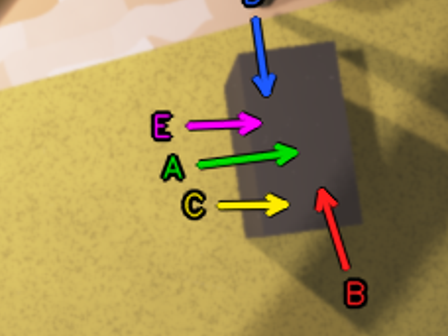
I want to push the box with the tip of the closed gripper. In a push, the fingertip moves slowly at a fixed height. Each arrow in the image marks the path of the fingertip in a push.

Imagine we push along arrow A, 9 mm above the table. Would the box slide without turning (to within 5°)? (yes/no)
yes

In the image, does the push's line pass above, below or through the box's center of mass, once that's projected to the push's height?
Through it

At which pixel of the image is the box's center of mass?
(285, 148)

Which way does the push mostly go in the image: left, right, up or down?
right

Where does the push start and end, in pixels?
From (200, 164) to (294, 152)
